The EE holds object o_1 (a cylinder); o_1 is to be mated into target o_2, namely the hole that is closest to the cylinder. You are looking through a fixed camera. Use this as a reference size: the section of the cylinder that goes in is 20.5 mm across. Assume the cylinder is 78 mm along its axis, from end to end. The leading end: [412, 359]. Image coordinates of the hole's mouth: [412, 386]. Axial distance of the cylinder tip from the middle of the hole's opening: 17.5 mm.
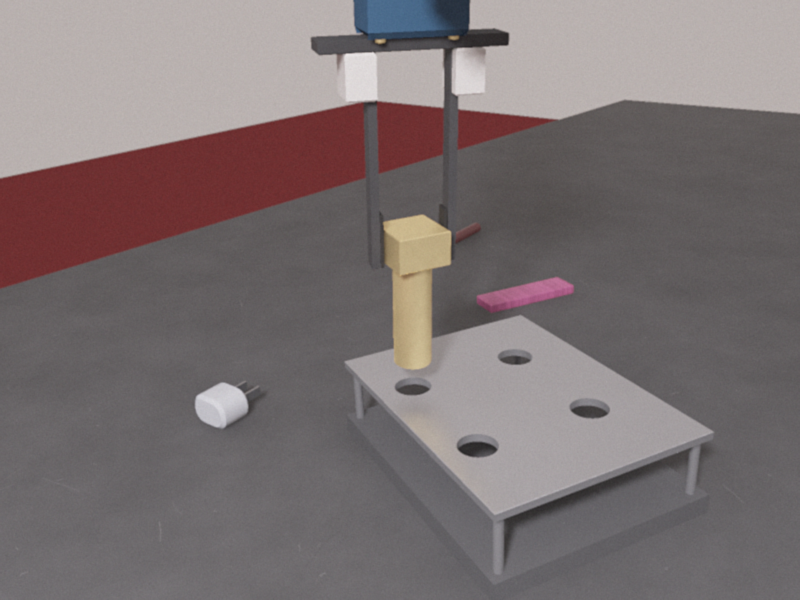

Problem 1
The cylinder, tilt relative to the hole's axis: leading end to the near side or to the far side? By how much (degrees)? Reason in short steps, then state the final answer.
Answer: If it were straight, the cylinder would be seen about 63° from end-on
It's seen about 60° from end-on
Its top leans 63 - 60 = 3° to the near side, so its leading end points to the far side
Final answer: 3 degrees to the far side
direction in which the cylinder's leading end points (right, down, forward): [0.01, 0.90, 0.43]
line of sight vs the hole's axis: 61 degrees
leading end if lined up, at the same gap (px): [411, 358]
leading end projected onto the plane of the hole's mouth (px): [413, 387]
